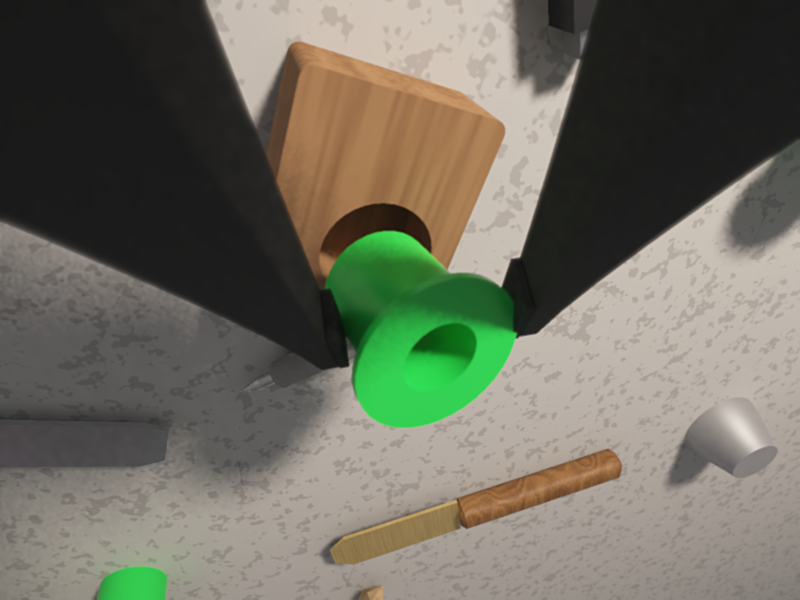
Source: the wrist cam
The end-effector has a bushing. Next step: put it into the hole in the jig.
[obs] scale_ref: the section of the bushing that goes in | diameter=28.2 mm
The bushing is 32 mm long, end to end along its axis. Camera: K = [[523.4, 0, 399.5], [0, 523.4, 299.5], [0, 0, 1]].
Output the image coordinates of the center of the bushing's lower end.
[378, 282]
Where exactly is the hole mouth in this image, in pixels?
[376, 256]
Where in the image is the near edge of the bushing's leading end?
[359, 239]
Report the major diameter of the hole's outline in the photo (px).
115
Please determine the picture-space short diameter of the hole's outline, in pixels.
96
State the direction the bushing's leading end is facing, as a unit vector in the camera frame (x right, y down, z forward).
[-0.44, -0.51, 0.74]
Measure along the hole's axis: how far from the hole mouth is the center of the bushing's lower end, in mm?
11.5 mm
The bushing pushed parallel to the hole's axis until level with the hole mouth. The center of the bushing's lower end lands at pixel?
[368, 259]
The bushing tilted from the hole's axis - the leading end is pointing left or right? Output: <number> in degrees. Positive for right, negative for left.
-11
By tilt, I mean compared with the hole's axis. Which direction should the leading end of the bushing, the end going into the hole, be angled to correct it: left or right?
right
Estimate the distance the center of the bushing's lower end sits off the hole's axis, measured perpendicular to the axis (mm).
2.4
